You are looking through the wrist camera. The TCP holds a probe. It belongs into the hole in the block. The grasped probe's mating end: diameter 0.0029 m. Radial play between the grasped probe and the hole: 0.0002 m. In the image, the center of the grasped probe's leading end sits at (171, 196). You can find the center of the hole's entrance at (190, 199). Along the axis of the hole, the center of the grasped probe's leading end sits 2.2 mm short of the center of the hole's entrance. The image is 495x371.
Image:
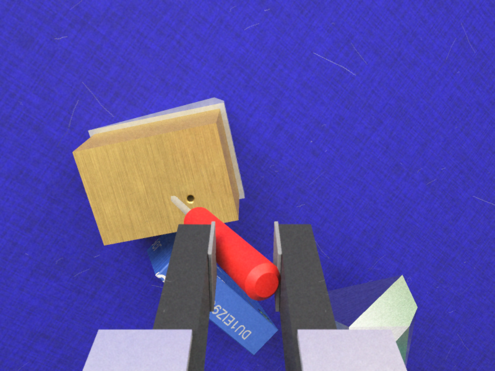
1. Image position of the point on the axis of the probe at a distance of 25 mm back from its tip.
(189, 213)

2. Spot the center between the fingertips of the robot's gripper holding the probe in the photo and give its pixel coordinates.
(244, 249)

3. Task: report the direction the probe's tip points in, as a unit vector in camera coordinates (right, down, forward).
[-0.42, -0.24, 0.87]

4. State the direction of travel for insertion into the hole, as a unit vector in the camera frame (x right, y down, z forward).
[0.00, -0.34, 0.94]

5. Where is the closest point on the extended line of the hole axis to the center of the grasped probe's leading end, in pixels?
(189, 200)

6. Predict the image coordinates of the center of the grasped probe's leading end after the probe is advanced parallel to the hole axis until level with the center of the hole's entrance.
(171, 194)

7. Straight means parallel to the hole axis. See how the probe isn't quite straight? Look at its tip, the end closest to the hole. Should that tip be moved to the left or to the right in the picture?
Right

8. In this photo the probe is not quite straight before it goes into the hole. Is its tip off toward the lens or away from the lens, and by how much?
Away from the lens, 13°

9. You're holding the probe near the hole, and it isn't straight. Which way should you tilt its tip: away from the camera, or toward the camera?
toward
